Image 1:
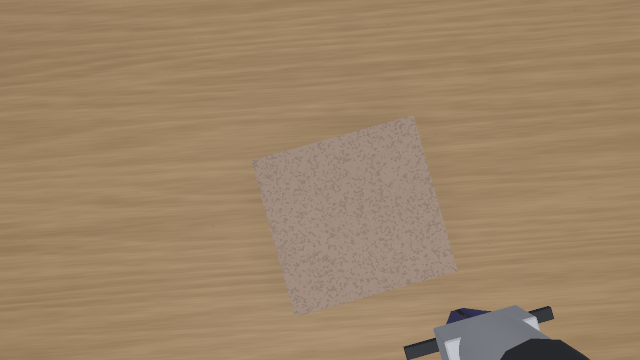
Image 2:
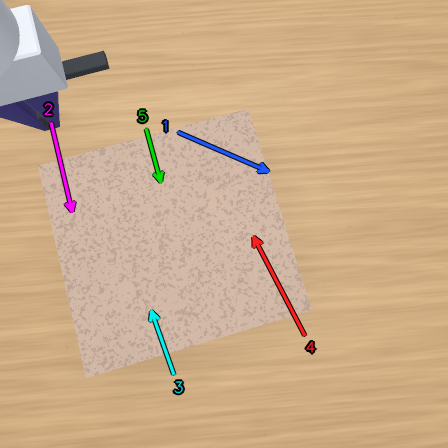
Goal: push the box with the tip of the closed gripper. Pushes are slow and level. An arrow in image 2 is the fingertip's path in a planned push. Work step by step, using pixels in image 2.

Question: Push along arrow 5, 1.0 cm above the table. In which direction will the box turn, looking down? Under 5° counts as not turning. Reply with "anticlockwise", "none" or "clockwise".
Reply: Center of mass: (175, 240)
Path: (146, 129) to (160, 181)
The line of the push goes through the center of mass.
That leaves almost no lever to turn it.
Answer: none
